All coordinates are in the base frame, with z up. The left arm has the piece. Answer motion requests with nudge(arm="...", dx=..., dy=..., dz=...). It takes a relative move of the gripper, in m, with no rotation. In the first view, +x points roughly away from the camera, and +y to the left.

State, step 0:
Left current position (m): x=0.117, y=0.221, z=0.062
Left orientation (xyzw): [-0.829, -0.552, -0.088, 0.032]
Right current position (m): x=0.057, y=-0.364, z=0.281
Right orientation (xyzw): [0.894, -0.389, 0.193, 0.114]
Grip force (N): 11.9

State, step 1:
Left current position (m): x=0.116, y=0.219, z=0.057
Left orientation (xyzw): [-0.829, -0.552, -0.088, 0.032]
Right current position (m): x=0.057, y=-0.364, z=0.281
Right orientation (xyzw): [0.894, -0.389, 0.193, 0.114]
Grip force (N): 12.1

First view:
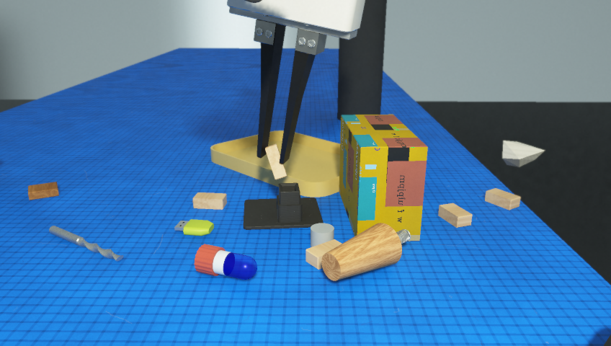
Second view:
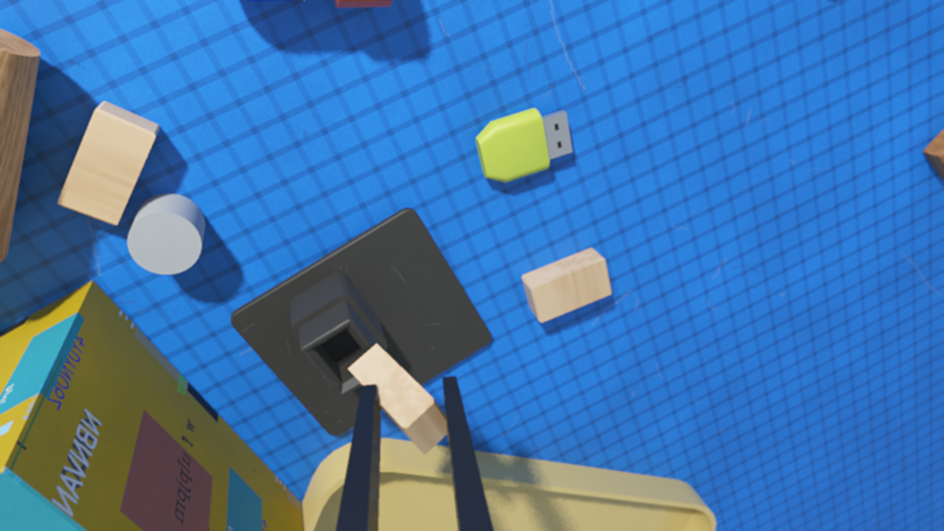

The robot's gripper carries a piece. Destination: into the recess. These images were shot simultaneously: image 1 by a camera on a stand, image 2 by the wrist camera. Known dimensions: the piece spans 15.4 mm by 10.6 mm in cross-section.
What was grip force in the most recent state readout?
12.1 N
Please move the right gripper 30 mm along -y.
nudge(arm="right", dx=0.000, dy=-0.030, dz=0.000)
